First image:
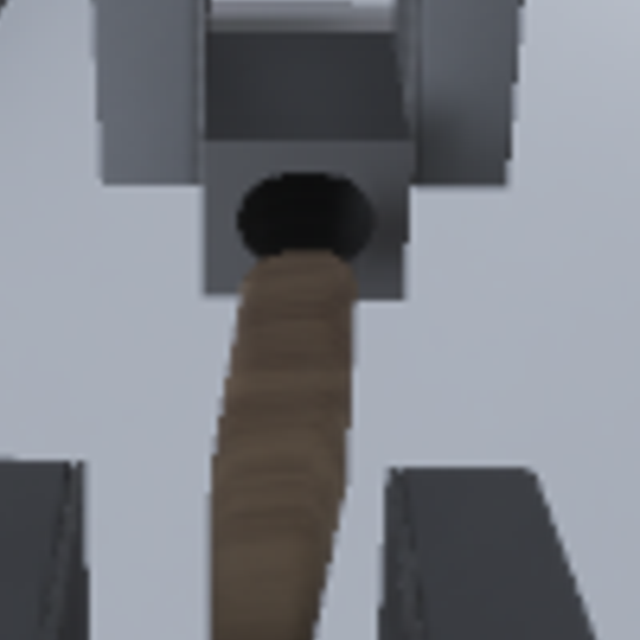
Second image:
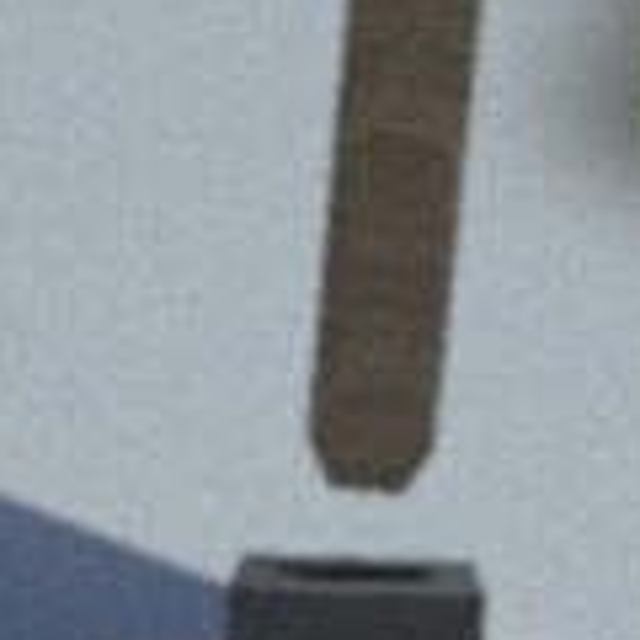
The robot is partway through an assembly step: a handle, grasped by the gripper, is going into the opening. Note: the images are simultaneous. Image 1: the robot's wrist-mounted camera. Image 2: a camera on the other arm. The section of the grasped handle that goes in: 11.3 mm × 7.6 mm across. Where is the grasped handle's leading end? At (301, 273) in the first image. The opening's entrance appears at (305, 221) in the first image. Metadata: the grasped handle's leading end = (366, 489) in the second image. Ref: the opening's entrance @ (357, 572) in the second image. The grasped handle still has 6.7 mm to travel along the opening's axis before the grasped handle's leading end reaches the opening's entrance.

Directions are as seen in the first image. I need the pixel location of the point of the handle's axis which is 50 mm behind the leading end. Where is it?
(272, 535)
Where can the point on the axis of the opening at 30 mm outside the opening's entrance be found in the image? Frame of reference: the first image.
(313, 351)
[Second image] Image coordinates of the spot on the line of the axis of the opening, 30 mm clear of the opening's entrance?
(369, 207)
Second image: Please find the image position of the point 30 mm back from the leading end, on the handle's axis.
(402, 127)
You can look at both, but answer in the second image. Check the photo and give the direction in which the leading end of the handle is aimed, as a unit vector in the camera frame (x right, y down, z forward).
[-0.10, 0.98, 0.18]
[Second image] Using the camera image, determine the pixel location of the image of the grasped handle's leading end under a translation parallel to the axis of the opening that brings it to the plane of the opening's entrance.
(363, 567)
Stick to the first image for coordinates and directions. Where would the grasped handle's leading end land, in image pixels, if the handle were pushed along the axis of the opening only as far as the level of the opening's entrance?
(300, 247)
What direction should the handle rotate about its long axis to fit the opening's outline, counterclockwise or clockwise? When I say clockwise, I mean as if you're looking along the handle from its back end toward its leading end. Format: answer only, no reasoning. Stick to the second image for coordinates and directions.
Clockwise
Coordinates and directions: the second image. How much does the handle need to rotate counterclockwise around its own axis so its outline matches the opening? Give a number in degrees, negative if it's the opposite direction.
-9
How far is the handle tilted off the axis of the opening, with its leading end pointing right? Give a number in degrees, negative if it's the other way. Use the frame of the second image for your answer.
-4
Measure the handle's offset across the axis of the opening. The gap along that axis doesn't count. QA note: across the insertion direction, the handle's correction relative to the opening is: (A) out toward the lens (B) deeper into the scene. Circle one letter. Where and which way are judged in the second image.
A
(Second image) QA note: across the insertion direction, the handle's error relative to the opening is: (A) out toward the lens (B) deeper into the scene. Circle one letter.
B
